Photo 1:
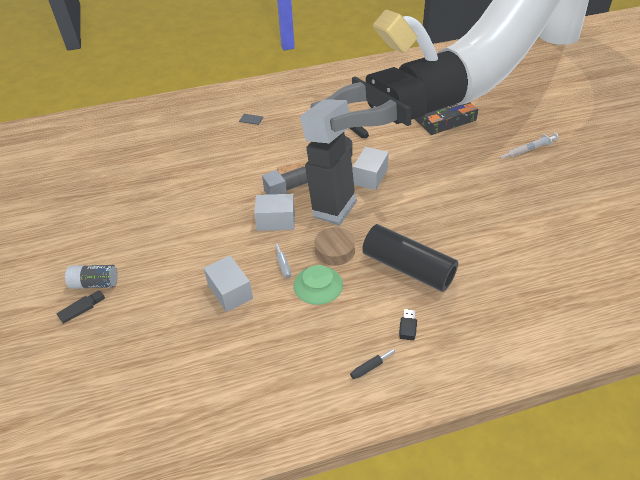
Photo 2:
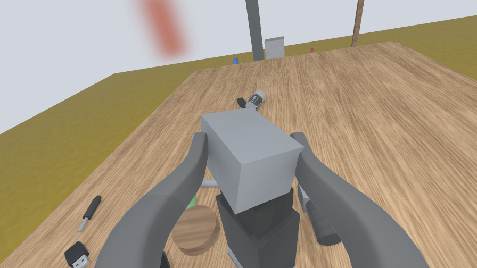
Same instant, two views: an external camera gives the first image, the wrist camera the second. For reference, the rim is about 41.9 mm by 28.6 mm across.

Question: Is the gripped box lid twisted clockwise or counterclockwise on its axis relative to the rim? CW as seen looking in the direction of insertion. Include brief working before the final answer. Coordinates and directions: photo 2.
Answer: Across its leading end, its midline runs from (215,181) to (264,166)
Matched to the rim, that would run from (217,184) to (262,164)
So it's rolled about 7° clockwise
Answer: Clockwise
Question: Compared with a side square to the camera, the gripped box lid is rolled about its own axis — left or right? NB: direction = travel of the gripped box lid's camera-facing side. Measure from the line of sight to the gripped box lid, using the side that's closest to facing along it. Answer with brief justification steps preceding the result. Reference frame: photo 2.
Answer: Across its leading end, its midline runs from (215,181) to (264,166)
Square to the camera, that would run from (214,169) to (269,177)
So it's rolled about 34° right
Answer: Right
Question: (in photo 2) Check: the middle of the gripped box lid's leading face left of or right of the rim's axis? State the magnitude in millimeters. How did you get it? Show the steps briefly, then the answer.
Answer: Leading end at (241,173), rim at (252,181)
Gap along the axis ≈ 10.2 mm
Pushed straight on, it lands at (243,185)
Its miss has a component of 9.3 px left
Scale that way ≈ 1.6 px/mm
Offset = 9.3 / 1.6 = 5.8 mm
Answer: 5.8 mm left
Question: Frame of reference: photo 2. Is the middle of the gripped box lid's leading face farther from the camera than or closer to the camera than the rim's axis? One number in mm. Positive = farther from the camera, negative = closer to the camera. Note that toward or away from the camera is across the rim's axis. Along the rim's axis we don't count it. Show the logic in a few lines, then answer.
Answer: Photo 2: leading end at (241,173), rim at (252,181)
Photo 1: leading end at (329,133), rim at (325,139)
Let g be the gap along the axis, d the offset away from photo 2's camera, and s the offset to the right in photo 2
s ≈ -5.8 mm
In photo 2 it looks 4.8 mm out along the axis: 0.69 g + 0.72 d + 0.02 s = 4.8
In photo 1 it looks 6.3 mm out along the axis: 0.84 g - 0.24 d + 0.5 s = 6.3
Solving: g = 10.1 mm, d = -2.9 mm
Answer: -2.9
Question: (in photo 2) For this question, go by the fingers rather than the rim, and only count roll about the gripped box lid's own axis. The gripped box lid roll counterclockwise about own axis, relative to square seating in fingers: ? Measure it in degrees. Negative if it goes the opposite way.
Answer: +28
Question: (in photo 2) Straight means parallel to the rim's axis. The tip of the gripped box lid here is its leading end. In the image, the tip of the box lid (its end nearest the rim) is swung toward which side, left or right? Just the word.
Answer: left
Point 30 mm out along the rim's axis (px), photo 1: (322,116)
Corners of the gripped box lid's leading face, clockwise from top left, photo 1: (305,141), (329,123), (352,125), (329,143)
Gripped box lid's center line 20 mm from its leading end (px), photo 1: (325,116)
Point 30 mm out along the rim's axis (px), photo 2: (248,142)
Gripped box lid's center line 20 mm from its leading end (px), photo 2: (245,145)
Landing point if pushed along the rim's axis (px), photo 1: (330,140)
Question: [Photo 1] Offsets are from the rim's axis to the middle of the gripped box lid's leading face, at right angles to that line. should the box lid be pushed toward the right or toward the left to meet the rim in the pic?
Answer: toward the left
